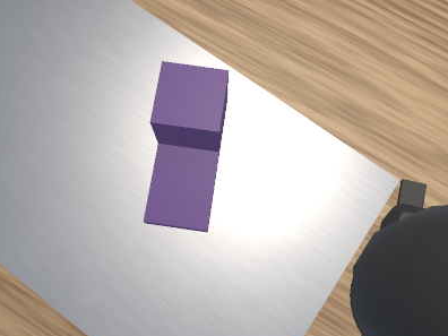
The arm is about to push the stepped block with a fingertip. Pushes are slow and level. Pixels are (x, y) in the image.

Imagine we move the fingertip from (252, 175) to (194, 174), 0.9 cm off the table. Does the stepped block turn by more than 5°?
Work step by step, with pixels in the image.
In the image, it goes mostly left.
The center of mass is at (190, 125). Projected to the push's height, it's at (191, 132).
The push's line passes below the center of mass.
Pushing left, below the center of mass, turns it clockwise.
Answer: Yes.
